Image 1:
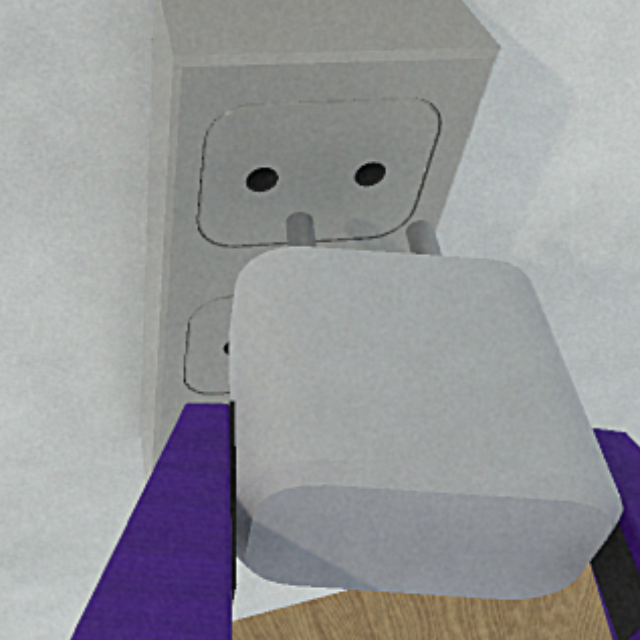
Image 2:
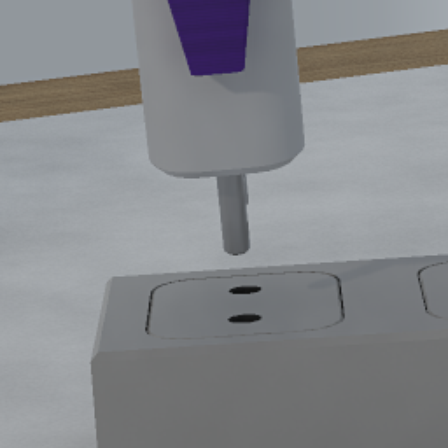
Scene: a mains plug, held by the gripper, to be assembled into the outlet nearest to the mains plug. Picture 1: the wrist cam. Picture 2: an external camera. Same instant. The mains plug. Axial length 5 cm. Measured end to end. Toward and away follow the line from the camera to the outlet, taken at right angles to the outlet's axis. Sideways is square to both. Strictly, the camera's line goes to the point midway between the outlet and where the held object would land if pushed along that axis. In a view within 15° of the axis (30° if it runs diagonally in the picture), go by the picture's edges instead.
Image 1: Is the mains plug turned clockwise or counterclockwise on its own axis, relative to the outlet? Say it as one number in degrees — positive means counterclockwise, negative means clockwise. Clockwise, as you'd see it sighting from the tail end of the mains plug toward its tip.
0
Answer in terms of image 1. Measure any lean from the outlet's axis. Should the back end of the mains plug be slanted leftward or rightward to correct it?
It should be slanted rightward.
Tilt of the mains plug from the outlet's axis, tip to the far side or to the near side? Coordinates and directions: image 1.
far side
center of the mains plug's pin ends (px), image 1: [359, 224]
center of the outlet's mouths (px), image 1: [316, 177]
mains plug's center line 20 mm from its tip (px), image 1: [378, 324]
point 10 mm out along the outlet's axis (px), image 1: [333, 218]
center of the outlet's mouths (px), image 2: [245, 304]
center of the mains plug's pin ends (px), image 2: [236, 228]
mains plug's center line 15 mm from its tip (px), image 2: [228, 144]
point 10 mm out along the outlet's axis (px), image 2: [240, 244]
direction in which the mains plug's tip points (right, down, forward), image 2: [0.10, 0.95, 0.29]
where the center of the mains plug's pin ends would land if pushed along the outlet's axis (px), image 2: [242, 298]
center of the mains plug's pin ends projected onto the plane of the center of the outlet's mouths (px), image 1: [337, 173]
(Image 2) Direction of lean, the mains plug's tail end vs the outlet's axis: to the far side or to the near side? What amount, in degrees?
10° to the near side
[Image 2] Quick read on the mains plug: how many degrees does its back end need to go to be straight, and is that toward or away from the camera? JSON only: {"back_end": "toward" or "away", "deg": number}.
{"back_end": "away", "deg": 10}
